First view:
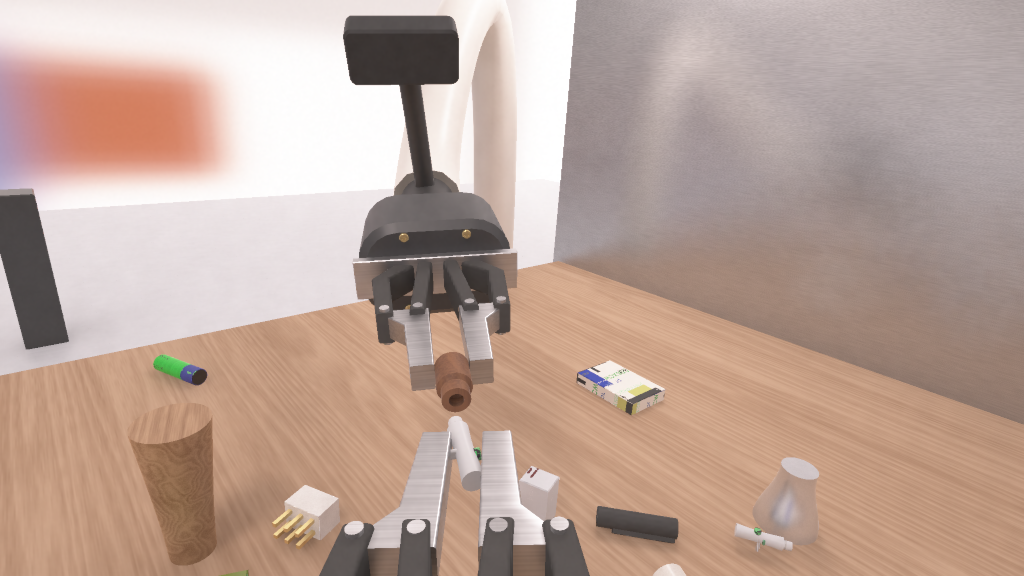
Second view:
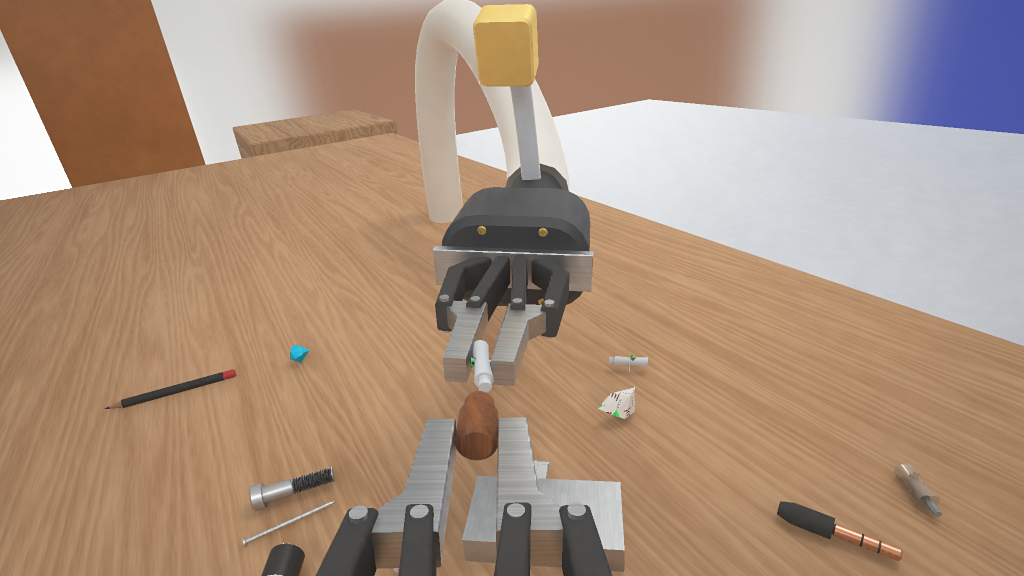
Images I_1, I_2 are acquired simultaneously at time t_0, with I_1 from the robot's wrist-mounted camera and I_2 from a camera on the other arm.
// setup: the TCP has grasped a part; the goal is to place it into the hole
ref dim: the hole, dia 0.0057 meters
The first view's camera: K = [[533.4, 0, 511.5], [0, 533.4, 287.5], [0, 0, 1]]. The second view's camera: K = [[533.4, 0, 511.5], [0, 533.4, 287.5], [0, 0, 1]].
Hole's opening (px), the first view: [456, 400]
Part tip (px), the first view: [455, 421]
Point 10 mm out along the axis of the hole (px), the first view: [459, 417]
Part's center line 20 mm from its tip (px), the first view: [467, 459]
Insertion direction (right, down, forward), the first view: [-0.18, -0.43, 0.88]
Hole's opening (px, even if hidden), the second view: [479, 404]
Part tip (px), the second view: [484, 387]
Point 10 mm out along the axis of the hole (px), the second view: [480, 389]
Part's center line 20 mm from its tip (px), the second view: [481, 360]
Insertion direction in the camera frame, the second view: [0.01, 0.35, -0.94]
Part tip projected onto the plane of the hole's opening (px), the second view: [483, 404]
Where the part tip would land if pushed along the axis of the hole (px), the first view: [452, 401]
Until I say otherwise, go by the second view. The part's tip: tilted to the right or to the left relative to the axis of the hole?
Right
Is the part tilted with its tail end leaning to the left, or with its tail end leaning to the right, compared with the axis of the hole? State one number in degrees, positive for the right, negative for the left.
-6.2
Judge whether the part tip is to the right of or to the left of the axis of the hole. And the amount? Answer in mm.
Right, 2 mm
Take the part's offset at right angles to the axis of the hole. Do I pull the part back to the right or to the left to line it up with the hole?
left
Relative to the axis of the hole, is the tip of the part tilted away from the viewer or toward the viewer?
Away
